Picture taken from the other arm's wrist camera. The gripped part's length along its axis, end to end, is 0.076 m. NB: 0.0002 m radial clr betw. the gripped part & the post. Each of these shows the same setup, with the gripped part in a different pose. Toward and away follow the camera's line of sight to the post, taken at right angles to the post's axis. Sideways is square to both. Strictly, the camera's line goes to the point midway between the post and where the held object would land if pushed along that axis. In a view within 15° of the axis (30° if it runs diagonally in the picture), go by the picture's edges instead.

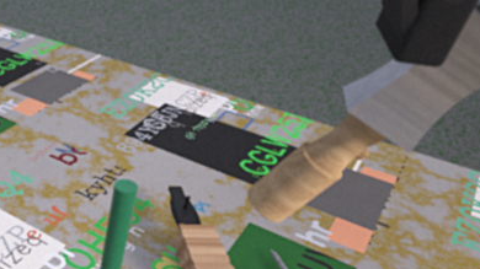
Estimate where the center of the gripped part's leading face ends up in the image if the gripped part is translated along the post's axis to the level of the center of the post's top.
[261, 212]

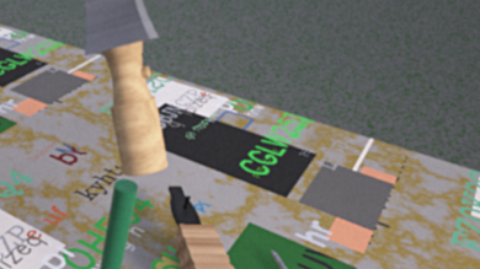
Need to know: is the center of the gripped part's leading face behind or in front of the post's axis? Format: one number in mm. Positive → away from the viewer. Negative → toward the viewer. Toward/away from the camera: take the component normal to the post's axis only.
-4.6
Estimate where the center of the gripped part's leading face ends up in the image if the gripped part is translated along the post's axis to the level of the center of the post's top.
[139, 198]

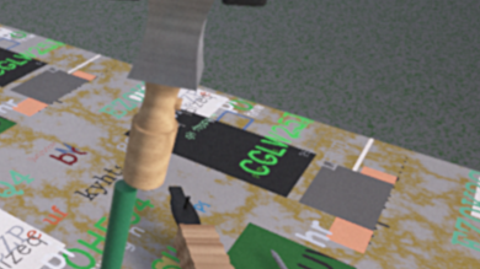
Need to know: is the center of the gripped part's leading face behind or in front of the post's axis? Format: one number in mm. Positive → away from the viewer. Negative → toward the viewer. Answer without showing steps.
1.2
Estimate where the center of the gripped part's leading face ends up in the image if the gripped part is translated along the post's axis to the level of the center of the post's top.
[140, 185]

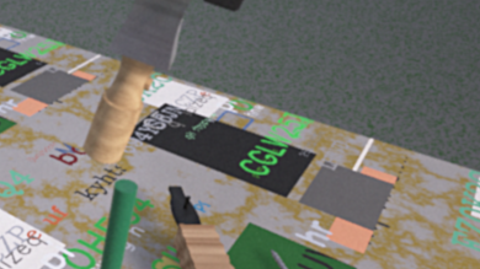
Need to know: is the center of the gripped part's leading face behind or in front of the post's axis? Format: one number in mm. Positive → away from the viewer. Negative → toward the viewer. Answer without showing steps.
8.4
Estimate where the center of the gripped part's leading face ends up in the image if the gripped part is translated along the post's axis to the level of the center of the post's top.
[99, 164]

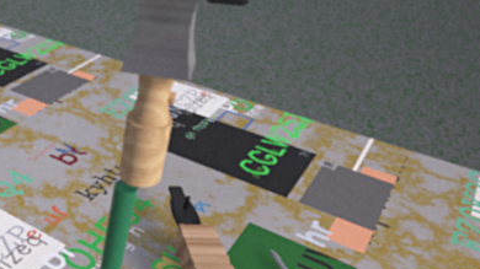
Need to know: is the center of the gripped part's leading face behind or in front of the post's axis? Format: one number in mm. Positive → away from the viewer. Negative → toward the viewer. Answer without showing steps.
1.1
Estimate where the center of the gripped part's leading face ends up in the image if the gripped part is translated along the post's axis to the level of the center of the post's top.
[137, 185]

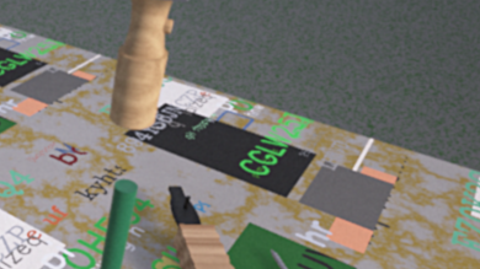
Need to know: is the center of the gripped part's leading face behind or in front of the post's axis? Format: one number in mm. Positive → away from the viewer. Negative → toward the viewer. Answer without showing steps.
0.1
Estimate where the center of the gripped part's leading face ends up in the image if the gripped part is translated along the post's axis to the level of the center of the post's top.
[119, 184]

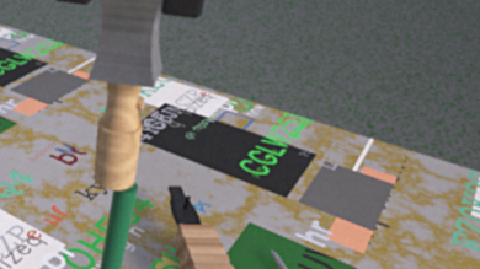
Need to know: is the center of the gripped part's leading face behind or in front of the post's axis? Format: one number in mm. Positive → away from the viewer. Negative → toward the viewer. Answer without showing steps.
1.5
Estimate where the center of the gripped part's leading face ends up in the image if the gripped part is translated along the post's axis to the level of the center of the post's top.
[113, 180]

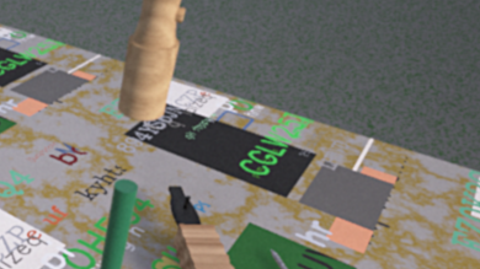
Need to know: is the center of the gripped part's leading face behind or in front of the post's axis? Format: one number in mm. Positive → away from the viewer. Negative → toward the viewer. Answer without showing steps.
0.0
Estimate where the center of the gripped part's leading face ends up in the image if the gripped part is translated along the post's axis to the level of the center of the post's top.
[126, 185]
